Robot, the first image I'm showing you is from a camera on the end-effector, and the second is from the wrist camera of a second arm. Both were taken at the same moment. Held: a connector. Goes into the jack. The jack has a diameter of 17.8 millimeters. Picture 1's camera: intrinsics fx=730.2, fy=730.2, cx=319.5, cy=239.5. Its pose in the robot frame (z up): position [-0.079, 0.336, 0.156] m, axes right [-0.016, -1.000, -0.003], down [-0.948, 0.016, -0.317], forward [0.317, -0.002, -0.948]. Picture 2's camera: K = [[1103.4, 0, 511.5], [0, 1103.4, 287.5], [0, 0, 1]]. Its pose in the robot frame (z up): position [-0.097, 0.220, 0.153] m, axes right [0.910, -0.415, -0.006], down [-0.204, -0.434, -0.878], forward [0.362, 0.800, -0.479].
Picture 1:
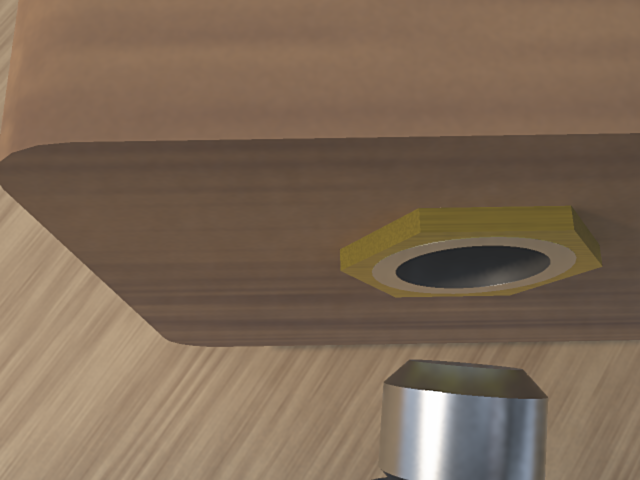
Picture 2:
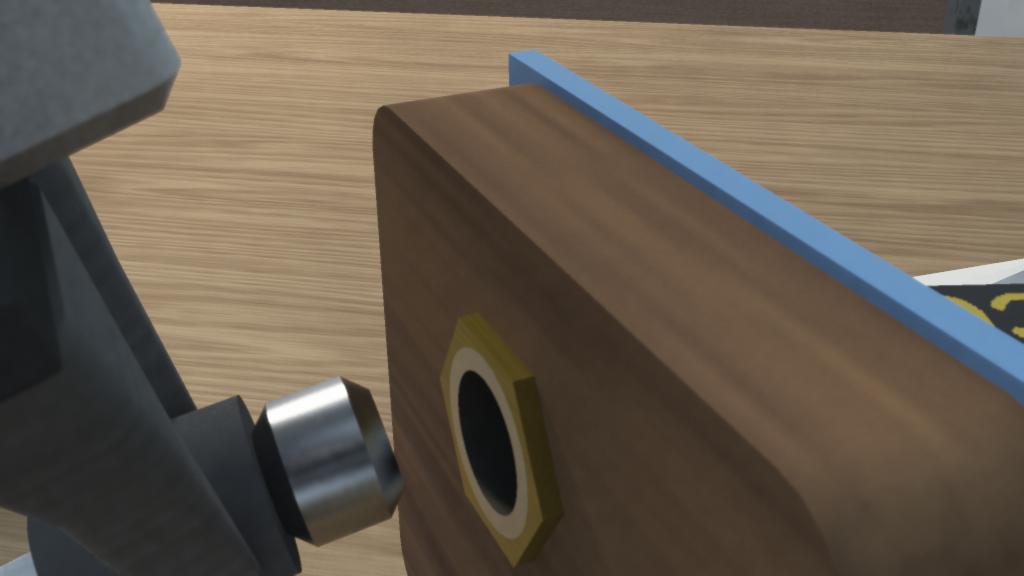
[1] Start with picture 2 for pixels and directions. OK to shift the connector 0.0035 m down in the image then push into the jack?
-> No. Swing the connector's back end 5.8 degrees up in the image and 11.5 degrees towards the camera, pivoting on its leading end. Then make that move, and slide it straight in.
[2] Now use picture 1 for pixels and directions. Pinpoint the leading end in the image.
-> (465, 364)
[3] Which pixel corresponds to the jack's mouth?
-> (471, 268)
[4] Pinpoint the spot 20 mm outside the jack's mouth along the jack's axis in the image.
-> (486, 446)
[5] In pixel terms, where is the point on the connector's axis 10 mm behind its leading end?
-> (460, 459)
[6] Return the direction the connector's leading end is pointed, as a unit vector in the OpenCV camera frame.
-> [0.08, -0.99, 0.12]
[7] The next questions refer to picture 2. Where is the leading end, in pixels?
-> (386, 438)
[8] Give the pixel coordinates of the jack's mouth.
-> (486, 442)
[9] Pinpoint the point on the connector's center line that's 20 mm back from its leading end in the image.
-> (218, 502)
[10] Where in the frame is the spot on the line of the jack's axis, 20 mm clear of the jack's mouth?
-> (323, 487)
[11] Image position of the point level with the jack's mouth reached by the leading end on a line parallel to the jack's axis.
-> (478, 413)
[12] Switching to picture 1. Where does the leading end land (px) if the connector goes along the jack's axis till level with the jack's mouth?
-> (457, 262)
